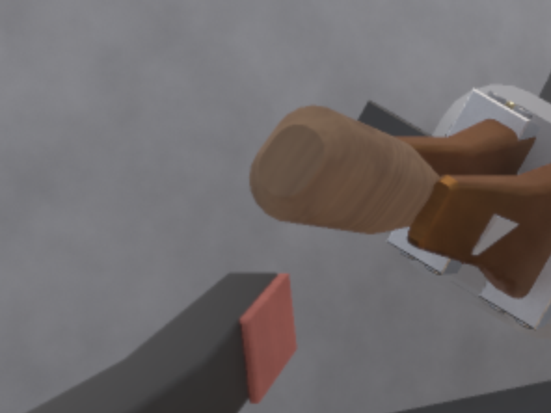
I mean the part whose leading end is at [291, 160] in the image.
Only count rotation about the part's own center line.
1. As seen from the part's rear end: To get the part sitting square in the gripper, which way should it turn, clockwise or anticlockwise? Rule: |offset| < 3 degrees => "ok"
Clockwise
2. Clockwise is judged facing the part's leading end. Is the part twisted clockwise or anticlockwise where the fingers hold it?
Clockwise
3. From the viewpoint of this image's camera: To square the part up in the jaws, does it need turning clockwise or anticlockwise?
Anticlockwise
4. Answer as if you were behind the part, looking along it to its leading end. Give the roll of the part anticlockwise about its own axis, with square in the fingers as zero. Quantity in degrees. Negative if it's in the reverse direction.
6
